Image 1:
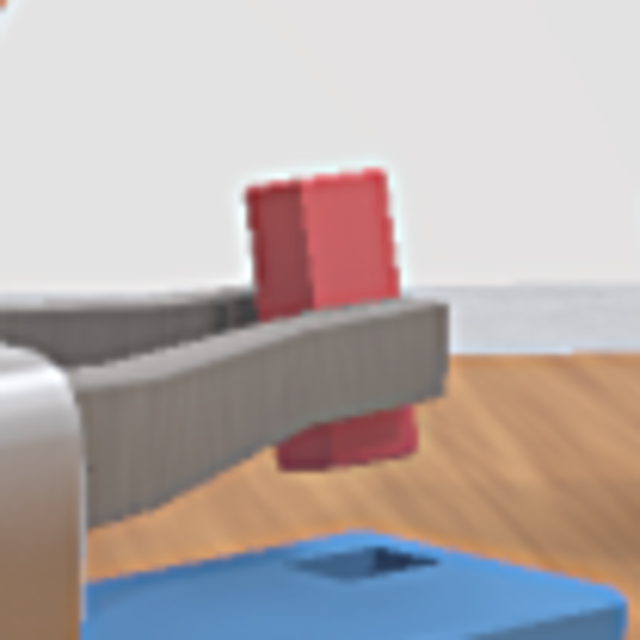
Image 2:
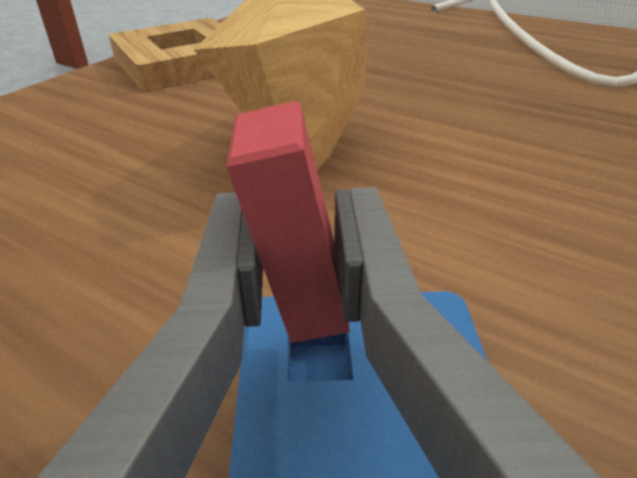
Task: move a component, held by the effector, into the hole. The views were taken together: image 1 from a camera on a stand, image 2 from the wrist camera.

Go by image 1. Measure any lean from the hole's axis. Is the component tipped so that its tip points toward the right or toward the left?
Its tip points toward the right.
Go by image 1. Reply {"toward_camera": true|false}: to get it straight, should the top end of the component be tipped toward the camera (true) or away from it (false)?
{"toward_camera": true}
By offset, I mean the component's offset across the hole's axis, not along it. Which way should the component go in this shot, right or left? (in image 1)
It should go right.
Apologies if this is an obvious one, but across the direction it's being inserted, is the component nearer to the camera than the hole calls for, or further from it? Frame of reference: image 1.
nearer
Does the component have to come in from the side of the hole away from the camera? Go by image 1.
No
